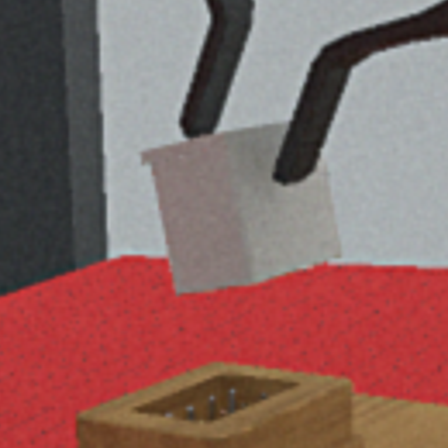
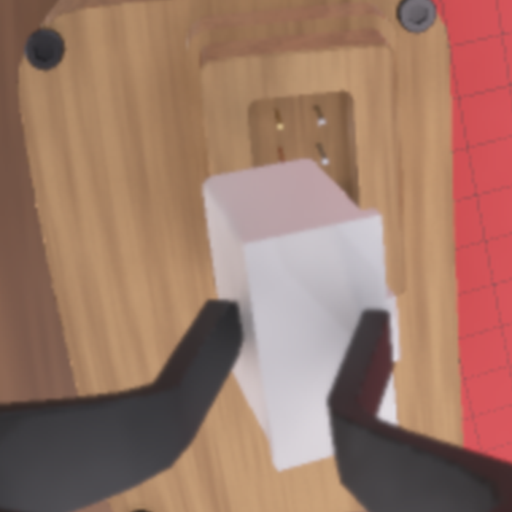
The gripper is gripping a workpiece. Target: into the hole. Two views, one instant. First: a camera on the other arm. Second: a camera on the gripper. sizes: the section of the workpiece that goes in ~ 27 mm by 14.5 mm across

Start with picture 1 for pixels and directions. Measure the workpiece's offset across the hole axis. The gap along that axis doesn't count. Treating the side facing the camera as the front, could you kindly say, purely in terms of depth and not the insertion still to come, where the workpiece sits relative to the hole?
In front of it
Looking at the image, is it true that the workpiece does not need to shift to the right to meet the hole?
Yes
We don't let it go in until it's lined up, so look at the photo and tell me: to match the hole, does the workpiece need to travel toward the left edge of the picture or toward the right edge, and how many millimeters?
Toward the left edge, 7.2 mm
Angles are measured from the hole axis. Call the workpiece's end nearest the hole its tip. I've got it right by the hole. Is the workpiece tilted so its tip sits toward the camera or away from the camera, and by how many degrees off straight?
Tip toward the camera, 6°
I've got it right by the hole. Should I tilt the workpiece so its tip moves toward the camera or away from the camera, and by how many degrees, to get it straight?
Tip away from the camera, 6°
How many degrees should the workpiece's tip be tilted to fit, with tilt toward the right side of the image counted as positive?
-9°
